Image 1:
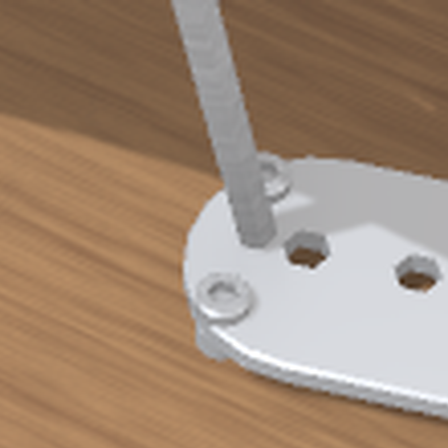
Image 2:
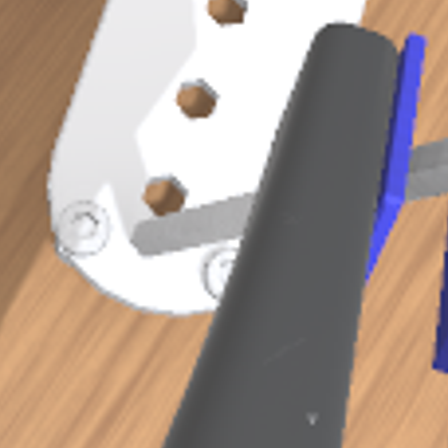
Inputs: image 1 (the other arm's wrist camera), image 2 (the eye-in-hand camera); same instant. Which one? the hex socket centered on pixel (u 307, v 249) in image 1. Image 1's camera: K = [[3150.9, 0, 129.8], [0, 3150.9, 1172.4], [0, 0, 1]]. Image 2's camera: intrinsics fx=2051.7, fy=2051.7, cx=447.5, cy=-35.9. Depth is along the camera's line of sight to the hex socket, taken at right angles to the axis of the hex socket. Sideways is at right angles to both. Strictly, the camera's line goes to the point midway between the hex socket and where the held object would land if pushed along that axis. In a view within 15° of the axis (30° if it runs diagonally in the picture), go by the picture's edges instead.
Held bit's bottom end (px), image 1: [257, 232]
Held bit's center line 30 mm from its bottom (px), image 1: [207, 50]
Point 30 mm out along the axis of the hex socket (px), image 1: [323, 17]
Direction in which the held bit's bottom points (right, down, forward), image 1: [0.18, 0.25, 0.95]
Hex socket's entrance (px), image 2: [165, 195]
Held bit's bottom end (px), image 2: [149, 238]
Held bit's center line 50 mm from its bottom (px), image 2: [325, 195]
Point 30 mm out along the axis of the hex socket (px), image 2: [208, 102]
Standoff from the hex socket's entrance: 0.6 mm
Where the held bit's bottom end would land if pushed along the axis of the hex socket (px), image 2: [148, 240]
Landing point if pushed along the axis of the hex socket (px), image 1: [257, 236]
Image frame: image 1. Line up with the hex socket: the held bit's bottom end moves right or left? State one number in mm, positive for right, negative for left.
4.9
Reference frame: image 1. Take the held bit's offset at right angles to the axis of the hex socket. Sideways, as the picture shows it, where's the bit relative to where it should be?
Too far left
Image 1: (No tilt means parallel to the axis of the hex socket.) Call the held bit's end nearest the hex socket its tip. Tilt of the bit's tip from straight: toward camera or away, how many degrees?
Away, 10.6°
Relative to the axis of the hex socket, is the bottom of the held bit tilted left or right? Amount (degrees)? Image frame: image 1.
Right, 9.8°
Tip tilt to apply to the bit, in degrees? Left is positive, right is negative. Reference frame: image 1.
+9.8°
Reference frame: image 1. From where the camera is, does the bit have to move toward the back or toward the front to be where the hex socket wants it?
front
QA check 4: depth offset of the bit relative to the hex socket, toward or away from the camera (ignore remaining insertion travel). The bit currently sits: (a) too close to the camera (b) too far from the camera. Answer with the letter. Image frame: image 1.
b
